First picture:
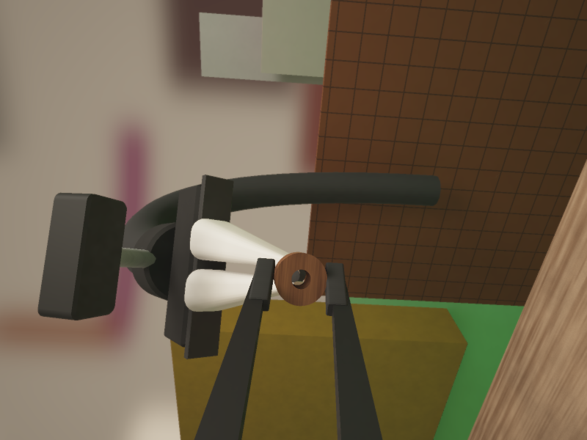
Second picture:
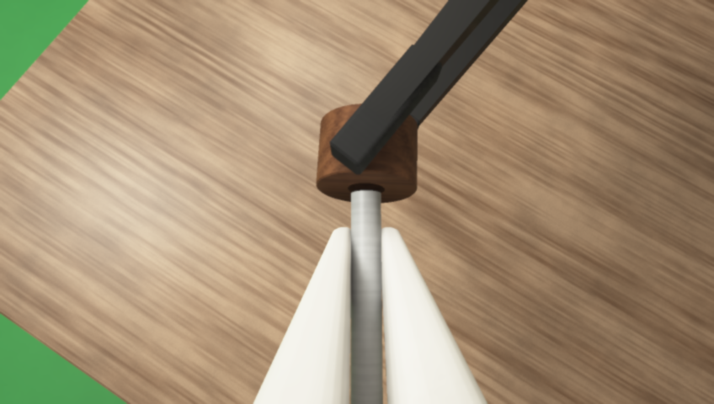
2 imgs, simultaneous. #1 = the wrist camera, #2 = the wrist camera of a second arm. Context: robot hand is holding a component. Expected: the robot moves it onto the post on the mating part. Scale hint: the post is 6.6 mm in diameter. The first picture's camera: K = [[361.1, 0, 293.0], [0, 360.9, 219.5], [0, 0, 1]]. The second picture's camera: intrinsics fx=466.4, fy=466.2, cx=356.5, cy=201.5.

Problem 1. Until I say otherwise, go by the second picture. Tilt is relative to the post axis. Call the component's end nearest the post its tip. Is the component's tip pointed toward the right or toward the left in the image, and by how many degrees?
Toward the left, 2°

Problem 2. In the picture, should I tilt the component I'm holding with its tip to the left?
No

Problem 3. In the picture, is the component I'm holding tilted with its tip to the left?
Yes

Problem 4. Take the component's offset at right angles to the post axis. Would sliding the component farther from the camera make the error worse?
Yes

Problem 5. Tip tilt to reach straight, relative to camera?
6° away from the camera.

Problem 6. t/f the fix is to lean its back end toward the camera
true
